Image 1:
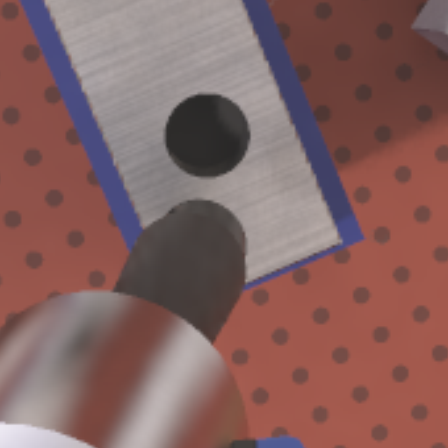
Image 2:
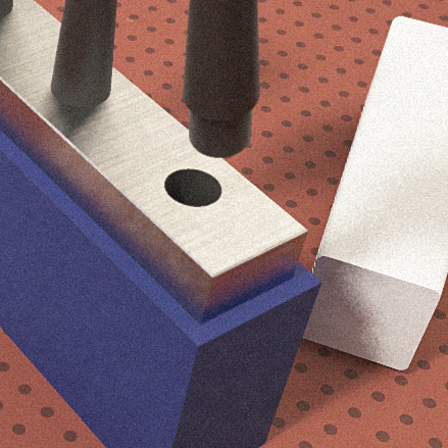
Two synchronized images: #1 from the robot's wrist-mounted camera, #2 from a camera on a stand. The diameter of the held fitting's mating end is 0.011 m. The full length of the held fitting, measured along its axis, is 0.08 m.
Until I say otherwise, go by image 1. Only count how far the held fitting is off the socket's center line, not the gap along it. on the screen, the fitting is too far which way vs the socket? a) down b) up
a
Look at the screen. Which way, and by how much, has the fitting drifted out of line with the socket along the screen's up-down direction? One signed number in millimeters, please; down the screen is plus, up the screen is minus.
+10.4 mm
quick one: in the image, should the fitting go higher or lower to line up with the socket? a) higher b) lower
a
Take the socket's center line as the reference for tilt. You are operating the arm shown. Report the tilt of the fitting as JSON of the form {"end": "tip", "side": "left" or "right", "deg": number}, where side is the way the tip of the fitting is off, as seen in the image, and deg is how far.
{"end": "tip", "side": "right", "deg": 11}
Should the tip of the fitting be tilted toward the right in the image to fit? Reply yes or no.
no
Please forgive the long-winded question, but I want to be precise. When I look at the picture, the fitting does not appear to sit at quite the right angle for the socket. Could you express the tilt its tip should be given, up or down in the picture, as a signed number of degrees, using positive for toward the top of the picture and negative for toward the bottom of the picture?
-5°
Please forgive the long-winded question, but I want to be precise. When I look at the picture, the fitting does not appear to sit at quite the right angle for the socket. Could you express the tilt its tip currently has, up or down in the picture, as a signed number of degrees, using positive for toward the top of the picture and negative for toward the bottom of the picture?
+5°
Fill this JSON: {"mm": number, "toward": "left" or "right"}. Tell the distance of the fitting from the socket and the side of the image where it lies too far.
{"mm": 2.0, "toward": "left"}
